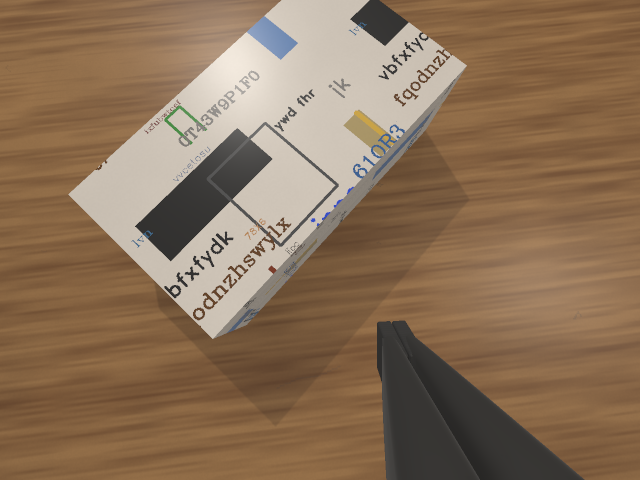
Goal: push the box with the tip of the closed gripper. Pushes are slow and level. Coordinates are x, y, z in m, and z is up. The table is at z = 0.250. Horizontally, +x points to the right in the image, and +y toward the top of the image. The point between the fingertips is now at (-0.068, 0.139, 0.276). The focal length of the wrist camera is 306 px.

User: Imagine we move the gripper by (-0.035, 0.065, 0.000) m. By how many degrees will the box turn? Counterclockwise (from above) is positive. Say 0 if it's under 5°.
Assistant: 0

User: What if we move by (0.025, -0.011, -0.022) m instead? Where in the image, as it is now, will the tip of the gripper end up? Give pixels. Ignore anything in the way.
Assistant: (438, 362)

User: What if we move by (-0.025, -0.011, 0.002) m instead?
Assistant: (324, 377)
